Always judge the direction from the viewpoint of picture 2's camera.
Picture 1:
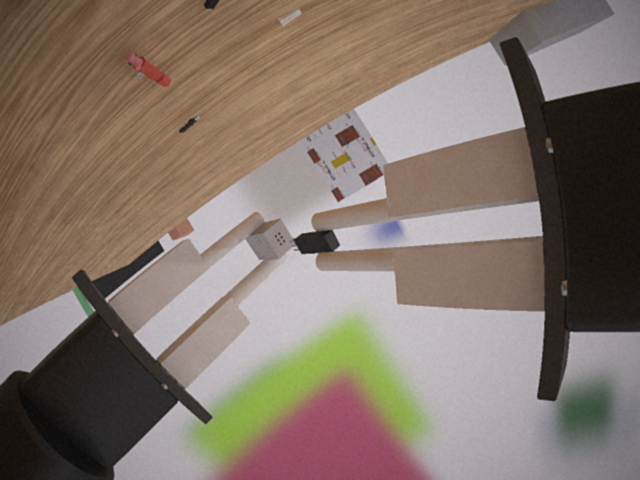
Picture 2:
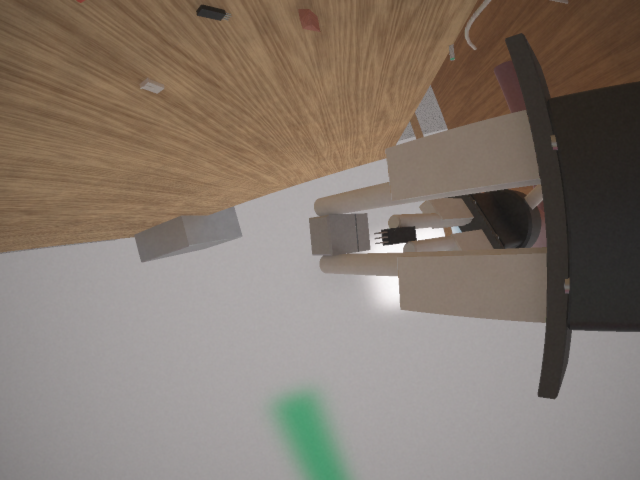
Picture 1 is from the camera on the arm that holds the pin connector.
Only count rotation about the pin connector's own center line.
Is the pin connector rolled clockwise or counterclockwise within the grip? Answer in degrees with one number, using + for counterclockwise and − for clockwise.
-28
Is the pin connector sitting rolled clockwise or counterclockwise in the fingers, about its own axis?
Clockwise
